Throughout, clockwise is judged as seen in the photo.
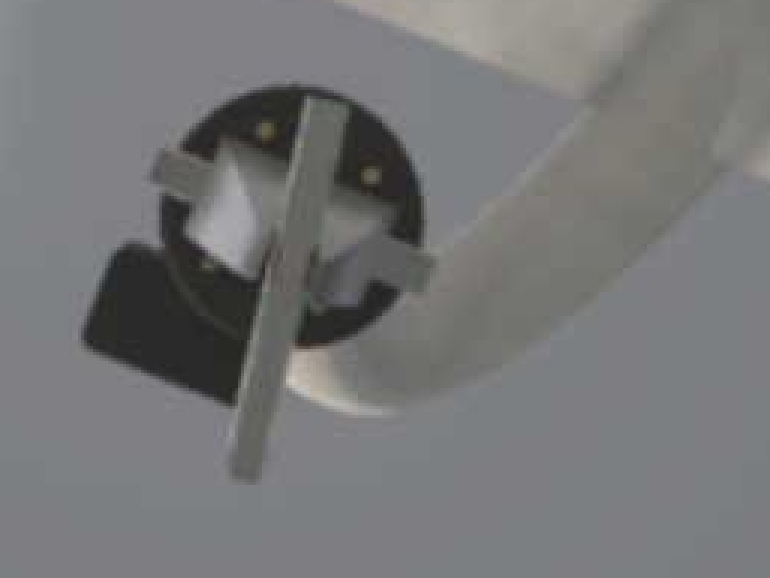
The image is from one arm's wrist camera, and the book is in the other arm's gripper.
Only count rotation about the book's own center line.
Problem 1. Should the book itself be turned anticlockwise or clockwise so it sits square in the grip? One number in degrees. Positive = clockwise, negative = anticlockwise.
9
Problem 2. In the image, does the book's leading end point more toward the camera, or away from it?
toward
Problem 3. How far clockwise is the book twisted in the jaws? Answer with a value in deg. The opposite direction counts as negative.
-9
